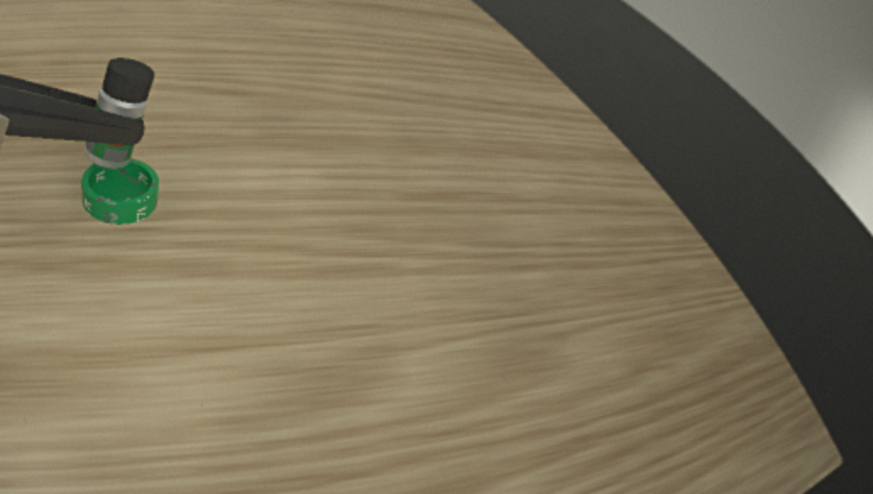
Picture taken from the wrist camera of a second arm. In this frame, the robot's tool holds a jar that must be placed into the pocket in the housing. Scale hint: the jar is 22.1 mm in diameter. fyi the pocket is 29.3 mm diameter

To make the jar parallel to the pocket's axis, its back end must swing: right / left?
left
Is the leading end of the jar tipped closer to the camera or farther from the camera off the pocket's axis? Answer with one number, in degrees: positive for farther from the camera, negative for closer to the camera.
-4
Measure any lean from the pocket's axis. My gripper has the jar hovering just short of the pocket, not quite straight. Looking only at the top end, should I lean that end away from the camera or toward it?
Toward the camera.
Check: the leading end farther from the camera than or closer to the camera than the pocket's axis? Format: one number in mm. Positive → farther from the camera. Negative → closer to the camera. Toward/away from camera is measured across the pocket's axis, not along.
13.1
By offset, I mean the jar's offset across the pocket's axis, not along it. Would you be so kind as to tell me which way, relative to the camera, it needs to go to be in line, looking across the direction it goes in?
Toward the camera
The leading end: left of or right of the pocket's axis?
left
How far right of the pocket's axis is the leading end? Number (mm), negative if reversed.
-6.5
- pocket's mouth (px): (120, 179)
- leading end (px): (106, 158)
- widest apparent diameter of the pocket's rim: 64 px
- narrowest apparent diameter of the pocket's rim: 39 px
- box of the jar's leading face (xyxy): [87, 147, 124, 169]
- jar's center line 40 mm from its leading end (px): (127, 83)
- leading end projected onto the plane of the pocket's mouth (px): (106, 162)
